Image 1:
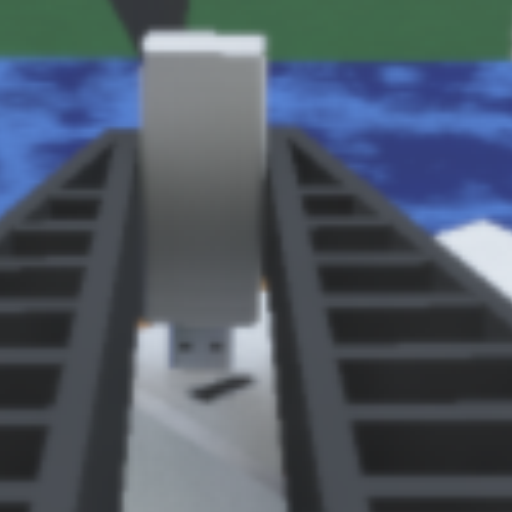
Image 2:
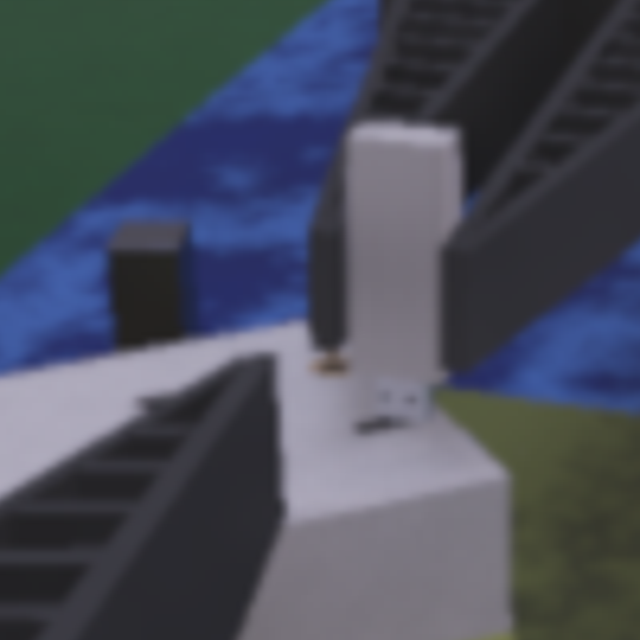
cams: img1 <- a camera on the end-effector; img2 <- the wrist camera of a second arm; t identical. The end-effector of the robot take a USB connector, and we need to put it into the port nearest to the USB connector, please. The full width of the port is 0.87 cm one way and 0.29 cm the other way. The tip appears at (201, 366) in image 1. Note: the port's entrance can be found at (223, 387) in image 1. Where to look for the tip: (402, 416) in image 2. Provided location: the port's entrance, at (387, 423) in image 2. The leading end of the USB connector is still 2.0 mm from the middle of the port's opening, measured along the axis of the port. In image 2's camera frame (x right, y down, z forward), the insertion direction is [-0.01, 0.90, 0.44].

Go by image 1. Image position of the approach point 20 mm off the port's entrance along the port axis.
(230, 232)

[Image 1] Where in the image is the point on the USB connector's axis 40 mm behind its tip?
(204, 45)

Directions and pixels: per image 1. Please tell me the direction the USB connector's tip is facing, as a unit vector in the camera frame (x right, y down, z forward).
[-0.01, 0.92, 0.38]

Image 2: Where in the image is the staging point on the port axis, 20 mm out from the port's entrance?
(382, 289)

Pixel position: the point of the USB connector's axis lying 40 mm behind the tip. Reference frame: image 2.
(403, 135)

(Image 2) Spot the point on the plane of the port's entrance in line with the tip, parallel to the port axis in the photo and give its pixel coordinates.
(402, 429)

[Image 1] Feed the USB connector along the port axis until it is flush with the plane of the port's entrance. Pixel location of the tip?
(200, 381)

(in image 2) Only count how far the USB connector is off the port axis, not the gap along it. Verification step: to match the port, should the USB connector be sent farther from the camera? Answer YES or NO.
YES

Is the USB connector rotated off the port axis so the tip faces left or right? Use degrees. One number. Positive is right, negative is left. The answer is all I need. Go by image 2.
-2

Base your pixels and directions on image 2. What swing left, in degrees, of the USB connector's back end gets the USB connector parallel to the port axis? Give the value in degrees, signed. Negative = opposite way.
2

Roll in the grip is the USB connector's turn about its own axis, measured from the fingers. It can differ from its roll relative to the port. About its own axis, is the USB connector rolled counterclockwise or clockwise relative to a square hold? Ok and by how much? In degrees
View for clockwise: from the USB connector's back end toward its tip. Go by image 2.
Can't tell exactly from this view: probably between 21° clockwise and 10° counterclockwise. A closer look or another angle would help.

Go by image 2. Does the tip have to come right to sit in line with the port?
no

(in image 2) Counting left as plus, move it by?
2 mm

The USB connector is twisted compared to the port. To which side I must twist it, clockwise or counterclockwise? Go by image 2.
Counterclockwise

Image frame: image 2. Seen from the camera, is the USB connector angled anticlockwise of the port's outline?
No

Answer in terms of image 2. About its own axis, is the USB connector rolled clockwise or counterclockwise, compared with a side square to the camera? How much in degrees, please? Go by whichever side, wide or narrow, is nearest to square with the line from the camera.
Can't tell exactly from this view: somewhere between 47° clockwise and 2° counterclockwise. I'd look again from closer, or from another side.

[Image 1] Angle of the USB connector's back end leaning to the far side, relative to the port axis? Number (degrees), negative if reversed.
-1

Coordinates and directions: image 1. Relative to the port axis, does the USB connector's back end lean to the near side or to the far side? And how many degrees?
near side, 1°

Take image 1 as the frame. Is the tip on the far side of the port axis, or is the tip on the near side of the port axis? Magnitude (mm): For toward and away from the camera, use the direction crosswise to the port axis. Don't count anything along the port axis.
far side, 1 mm
